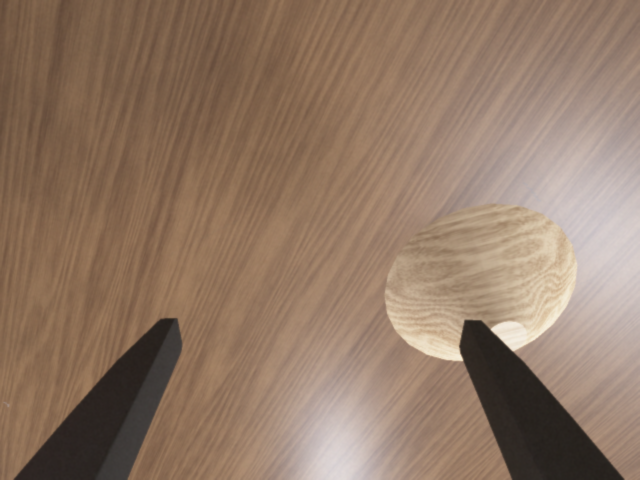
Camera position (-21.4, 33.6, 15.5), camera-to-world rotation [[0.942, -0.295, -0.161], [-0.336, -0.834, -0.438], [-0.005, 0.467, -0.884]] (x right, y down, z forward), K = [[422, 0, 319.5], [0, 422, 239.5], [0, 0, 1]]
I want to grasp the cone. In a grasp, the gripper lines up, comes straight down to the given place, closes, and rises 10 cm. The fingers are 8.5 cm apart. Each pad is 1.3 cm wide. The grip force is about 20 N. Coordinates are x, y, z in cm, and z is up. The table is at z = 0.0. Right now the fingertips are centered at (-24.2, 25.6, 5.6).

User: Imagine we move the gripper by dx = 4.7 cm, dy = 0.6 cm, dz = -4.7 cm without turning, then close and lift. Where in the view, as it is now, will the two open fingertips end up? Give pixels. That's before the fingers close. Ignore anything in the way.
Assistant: (321, 203) and (547, 204)

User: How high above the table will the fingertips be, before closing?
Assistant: 0.9 cm

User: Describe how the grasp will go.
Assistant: The fingers miss it, and close on air.

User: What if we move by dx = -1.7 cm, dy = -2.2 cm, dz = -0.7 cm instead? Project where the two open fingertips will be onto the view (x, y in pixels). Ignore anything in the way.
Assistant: (172, 377) and (417, 379)

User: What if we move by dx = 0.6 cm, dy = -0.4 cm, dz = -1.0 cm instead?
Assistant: (210, 316) and (472, 317)

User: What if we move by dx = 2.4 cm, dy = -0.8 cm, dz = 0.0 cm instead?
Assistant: (263, 331) and (545, 332)

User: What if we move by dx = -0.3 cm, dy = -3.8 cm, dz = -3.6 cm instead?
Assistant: (242, 344) and (446, 345)
